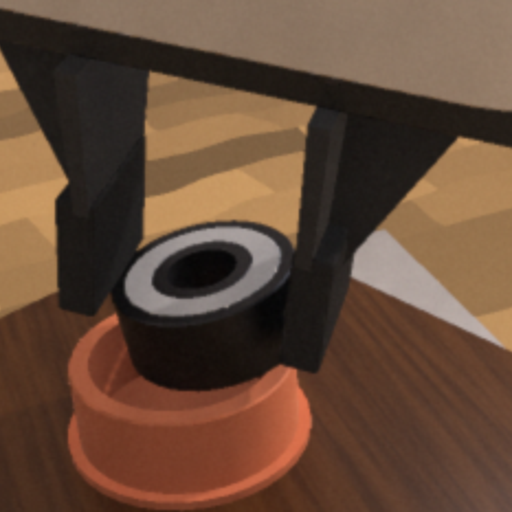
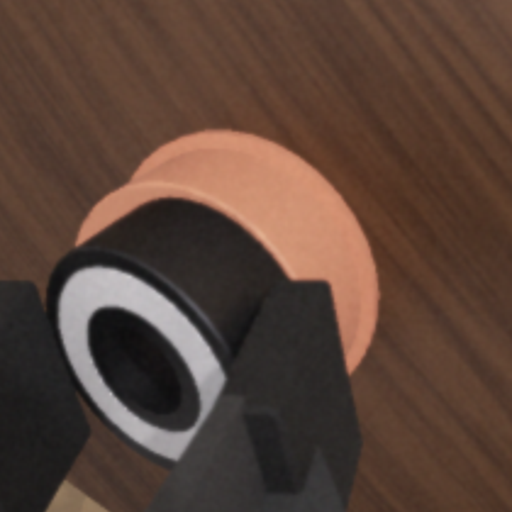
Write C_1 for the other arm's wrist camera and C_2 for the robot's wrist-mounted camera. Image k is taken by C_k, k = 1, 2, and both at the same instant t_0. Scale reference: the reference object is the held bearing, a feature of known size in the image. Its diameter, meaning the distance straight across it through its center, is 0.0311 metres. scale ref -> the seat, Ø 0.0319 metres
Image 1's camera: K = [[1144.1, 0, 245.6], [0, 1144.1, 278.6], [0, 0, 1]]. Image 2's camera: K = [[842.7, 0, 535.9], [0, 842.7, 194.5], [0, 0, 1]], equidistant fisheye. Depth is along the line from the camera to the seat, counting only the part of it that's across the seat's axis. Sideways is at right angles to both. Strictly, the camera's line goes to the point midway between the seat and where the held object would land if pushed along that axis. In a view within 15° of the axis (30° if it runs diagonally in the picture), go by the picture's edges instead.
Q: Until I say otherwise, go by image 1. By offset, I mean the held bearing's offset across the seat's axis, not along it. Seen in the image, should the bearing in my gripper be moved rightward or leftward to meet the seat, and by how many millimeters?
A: Leftward, 6.7 mm

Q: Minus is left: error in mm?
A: 6.7 mm

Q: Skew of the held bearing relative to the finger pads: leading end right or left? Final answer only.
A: right

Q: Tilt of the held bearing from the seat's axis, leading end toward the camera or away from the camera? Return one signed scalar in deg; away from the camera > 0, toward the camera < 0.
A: 1.1

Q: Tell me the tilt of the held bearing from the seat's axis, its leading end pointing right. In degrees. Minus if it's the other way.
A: 7.9

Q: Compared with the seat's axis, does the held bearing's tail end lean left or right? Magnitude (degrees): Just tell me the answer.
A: 7.9° left

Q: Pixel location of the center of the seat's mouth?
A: (181, 353)

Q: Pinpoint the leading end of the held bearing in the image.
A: (218, 333)

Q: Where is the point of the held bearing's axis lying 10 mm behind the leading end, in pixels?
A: (205, 284)

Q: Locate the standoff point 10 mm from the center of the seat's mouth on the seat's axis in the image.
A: (175, 304)

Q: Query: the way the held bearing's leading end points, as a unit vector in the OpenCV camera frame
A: [0.20, 0.83, 0.53]

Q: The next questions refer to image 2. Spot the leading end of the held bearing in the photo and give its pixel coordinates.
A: (207, 313)

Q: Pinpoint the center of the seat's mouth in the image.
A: (185, 324)

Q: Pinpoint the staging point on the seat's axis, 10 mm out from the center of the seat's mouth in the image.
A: (143, 362)

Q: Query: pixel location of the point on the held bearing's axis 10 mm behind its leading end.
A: (157, 356)

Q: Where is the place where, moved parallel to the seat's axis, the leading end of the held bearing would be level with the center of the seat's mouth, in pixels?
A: (217, 303)

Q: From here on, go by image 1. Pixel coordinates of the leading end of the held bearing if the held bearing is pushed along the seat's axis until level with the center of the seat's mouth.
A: (219, 345)

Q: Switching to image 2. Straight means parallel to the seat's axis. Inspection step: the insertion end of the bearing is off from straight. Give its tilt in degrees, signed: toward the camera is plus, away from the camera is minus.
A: 7.9°

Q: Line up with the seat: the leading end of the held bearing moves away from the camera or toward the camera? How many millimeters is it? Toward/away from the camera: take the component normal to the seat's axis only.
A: 6.7 mm away
